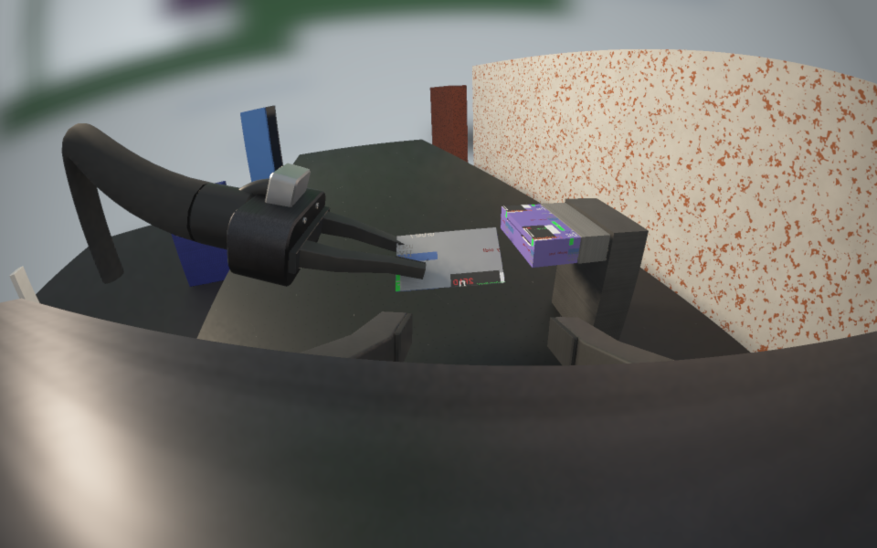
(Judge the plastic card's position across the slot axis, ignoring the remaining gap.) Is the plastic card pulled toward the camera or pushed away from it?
pushed

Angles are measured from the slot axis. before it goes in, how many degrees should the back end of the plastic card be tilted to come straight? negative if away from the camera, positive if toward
+10°

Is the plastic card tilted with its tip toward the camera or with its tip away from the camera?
It's tilted 10° with its tip toward the camera.

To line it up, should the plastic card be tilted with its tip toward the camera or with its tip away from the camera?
Tilt it 10° with its tip away from the camera.

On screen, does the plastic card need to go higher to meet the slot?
Yes
